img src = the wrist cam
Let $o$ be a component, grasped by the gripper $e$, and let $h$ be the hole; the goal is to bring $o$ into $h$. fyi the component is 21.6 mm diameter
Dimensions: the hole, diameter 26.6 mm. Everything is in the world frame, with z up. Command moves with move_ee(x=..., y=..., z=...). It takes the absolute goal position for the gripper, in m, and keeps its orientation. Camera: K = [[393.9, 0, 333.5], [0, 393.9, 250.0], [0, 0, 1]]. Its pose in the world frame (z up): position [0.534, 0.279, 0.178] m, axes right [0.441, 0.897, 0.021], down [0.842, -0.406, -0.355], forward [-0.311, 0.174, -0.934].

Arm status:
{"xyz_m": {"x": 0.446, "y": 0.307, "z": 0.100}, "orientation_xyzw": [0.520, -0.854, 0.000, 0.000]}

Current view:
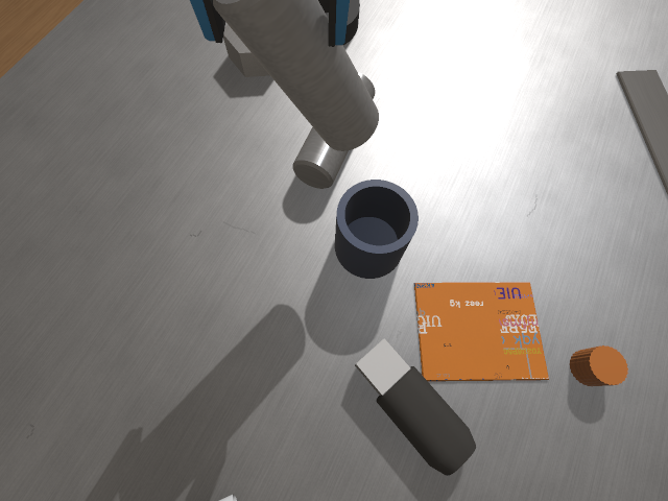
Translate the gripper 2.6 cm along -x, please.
move_ee(x=0.420, y=0.307, z=0.100)

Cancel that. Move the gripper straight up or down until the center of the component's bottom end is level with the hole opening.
move_ee(x=0.446, y=0.307, z=0.073)
